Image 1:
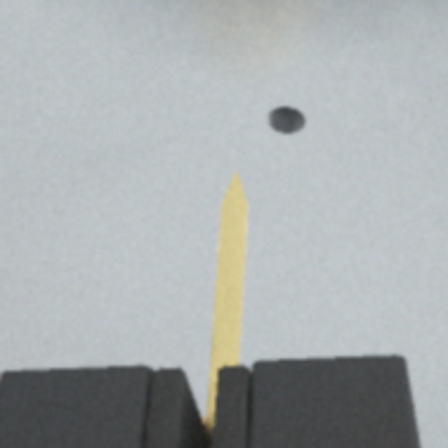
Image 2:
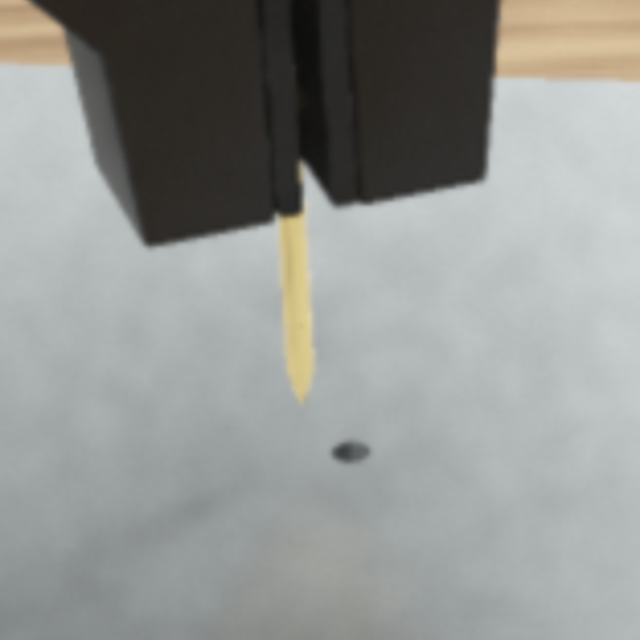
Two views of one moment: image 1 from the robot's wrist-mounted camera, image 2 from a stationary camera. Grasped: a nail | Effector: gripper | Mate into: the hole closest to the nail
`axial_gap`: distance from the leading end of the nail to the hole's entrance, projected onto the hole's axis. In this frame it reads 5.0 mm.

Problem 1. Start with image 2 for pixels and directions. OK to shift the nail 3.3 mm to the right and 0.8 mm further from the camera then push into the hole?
Not yet. Tilt the nail's back end 2.3 degrees further from the camera, pivoting on its tip. Then make that move, and push it straight in.

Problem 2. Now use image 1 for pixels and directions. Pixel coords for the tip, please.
x=236, y=173

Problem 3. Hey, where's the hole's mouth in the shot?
x=286, y=120

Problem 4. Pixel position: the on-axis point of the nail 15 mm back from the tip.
x=225, y=350

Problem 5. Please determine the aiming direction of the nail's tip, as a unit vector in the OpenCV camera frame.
[-0.03, -0.89, 0.45]

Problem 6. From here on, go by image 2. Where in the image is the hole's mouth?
x=350, y=452

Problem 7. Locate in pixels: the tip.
x=302, y=402

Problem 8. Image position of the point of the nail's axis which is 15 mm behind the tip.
x=292, y=230

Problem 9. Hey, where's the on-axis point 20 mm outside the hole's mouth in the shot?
x=336, y=217

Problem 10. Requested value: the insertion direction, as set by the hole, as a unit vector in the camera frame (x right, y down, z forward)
[0.00, 0.87, 0.50]

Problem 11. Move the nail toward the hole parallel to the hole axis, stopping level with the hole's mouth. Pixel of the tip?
x=306, y=460

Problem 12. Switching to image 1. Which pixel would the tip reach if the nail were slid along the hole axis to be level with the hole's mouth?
x=240, y=121
